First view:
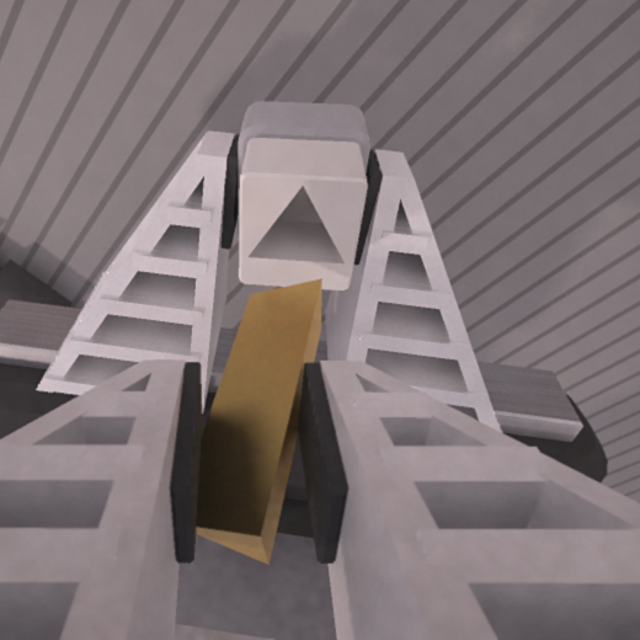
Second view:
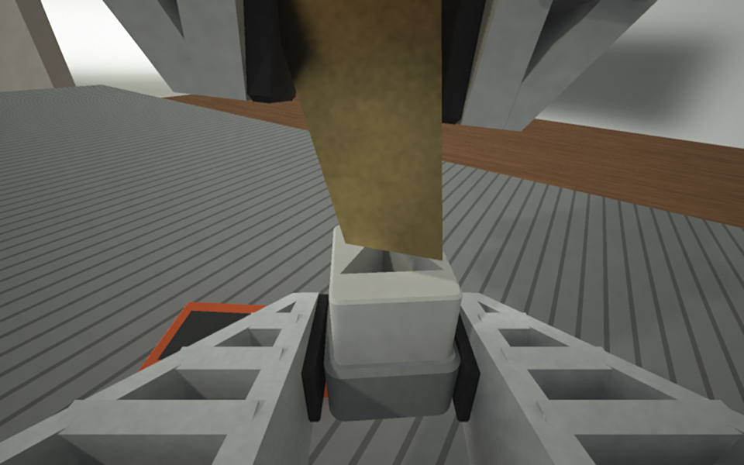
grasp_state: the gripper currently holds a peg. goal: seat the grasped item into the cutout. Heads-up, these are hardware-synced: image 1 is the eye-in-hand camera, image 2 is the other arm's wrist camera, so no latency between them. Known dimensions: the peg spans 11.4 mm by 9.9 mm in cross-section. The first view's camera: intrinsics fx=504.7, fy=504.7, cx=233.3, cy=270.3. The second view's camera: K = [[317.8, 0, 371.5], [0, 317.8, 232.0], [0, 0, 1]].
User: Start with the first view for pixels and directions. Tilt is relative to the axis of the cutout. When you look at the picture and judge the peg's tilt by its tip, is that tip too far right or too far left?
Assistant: The tip is too far right.

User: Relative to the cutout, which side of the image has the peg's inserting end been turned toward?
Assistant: Right

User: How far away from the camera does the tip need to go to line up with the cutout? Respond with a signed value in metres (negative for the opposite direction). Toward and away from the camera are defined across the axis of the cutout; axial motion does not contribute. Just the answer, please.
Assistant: -0.0056

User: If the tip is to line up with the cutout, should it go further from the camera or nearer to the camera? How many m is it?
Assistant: nearer, 0.0056 m

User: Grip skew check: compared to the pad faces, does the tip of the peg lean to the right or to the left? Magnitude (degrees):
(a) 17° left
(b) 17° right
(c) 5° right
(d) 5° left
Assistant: b

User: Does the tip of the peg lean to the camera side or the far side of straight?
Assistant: It leans to the camera side, by 12°.

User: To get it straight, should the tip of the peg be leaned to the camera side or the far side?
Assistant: Lean it 12° to the far side.

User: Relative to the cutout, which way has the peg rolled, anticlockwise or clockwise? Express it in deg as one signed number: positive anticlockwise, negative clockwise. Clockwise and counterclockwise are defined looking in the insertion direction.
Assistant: -26
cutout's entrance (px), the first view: [298, 237]
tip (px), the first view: [297, 302]
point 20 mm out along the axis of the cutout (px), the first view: [295, 339]
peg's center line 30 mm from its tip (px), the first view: [233, 538]
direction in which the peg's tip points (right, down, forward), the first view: [0.29, -0.74, 0.60]
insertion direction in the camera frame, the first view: [0.11, -0.61, 0.79]
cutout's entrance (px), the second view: [389, 254]
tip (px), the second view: [399, 230]
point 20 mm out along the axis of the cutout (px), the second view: [394, 108]
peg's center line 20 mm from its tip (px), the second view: [373, 40]
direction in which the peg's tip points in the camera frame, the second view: [0.16, 0.70, 0.70]
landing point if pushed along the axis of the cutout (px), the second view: [397, 279]
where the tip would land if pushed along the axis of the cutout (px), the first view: [297, 269]

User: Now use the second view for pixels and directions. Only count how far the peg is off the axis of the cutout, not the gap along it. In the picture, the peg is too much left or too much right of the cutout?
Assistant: Too much right
